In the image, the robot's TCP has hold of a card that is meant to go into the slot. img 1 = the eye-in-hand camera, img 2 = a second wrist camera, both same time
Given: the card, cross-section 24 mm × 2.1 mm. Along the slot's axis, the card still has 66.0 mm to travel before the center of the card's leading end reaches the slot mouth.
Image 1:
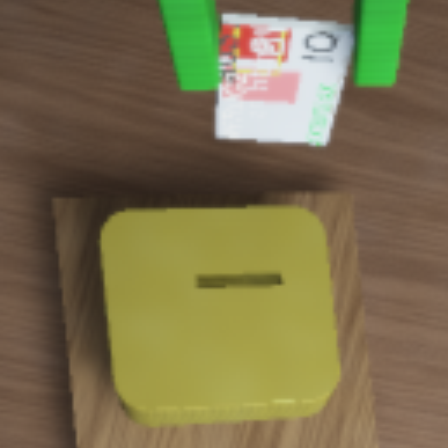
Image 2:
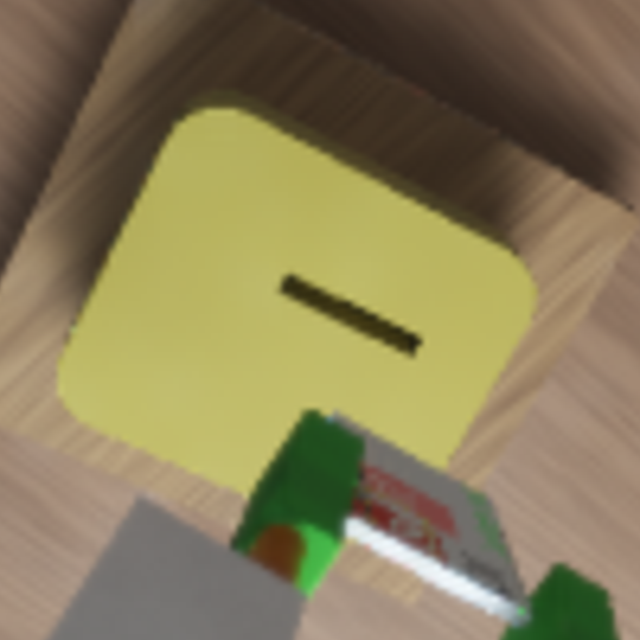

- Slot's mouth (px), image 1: [239, 280]
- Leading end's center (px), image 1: [271, 136]
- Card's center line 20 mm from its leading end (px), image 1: [281, 71]
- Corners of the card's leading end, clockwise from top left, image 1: [216, 128], [325, 135], [326, 144], [216, 137]
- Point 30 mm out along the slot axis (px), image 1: [246, 229]
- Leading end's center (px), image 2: [410, 462]
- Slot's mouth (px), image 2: [351, 315]
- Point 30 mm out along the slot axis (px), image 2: [363, 372]
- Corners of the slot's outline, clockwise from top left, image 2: [287, 271], [423, 338], [412, 358], [276, 292]
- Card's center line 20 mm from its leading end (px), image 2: [427, 527]
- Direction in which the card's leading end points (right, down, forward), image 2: [-0.14, -0.35, 0.93]
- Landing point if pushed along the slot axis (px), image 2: [373, 314]
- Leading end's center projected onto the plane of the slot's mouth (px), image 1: [249, 273]
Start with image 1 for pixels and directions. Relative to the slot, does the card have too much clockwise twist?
Yes.
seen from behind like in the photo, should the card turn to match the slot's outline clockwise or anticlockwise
anticlockwise
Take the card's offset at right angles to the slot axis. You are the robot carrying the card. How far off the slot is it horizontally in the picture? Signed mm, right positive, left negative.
+2.7 mm
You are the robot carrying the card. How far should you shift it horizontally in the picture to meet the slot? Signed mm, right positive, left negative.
-2.7 mm
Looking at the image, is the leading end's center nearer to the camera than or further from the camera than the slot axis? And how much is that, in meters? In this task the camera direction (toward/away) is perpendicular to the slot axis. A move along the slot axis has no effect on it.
0.0026 m further
